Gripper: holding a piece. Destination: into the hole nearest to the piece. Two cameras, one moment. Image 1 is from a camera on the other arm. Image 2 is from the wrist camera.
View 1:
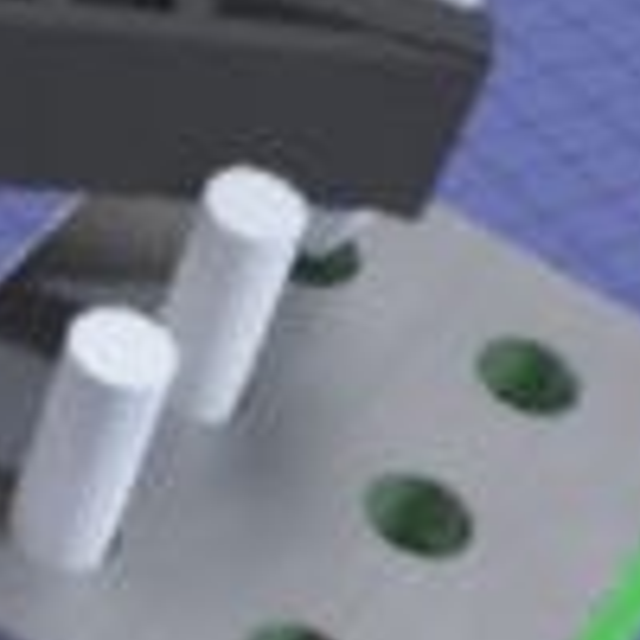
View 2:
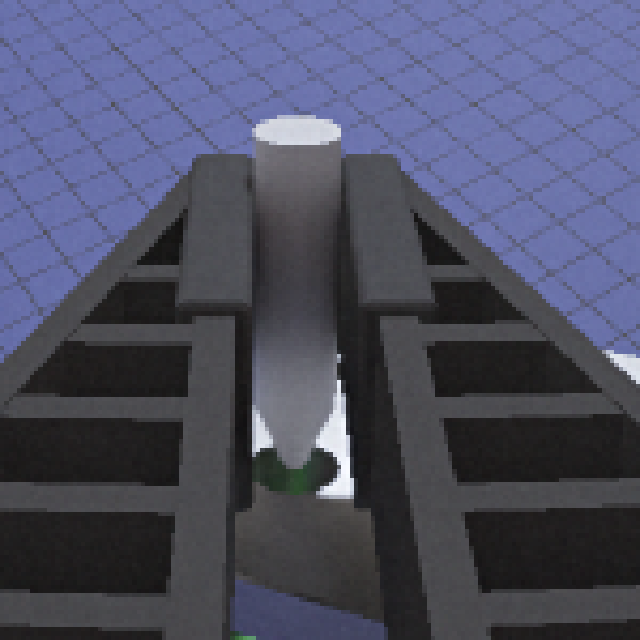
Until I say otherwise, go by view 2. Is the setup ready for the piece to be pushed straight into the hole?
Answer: Yes. It's lined up and straight, so push it straight in.
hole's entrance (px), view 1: [308, 249]
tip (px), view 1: [312, 248]
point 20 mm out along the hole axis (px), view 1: [373, 85]
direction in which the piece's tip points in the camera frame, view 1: [-0.28, 0.66, 0.70]
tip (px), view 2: [294, 464]
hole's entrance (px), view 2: [294, 467]
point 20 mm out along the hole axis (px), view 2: [298, 304]
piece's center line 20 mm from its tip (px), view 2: [296, 298]
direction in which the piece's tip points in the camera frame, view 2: [0.00, 0.94, 0.33]
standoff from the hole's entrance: 0.2 mm
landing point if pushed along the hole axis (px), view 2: [294, 465]
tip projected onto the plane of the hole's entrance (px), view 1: [311, 250]
